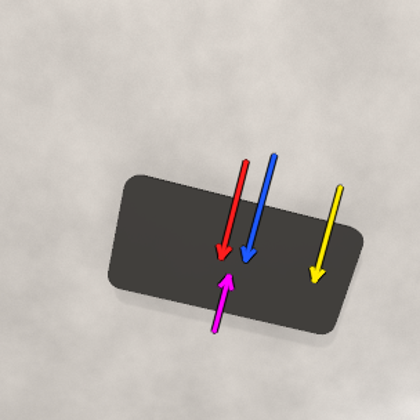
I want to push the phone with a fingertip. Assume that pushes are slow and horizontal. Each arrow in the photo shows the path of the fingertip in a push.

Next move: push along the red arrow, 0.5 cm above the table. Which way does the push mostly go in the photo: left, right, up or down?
down

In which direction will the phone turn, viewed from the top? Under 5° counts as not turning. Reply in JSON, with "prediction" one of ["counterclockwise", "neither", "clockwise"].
{"prediction": "counterclockwise"}
